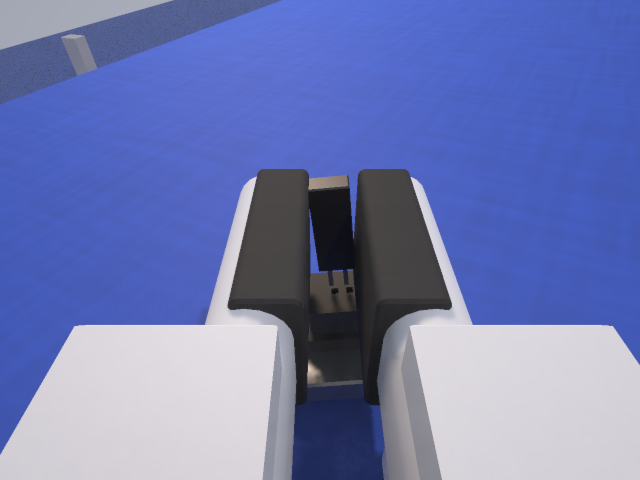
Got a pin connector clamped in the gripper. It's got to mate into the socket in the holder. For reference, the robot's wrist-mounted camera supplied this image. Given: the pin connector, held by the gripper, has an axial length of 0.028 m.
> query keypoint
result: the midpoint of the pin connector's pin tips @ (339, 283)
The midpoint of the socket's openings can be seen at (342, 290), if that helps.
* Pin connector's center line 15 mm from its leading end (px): (333, 234)
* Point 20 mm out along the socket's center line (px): (338, 222)
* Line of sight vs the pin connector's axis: 44°
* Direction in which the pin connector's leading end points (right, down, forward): [0.10, 0.76, 0.64]
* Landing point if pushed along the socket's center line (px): (339, 289)

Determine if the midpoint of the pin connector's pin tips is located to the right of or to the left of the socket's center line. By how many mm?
1 mm left

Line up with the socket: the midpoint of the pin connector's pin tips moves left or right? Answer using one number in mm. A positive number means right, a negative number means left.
1

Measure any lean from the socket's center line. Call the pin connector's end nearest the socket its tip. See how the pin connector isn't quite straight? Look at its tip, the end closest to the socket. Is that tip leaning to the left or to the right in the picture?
Right
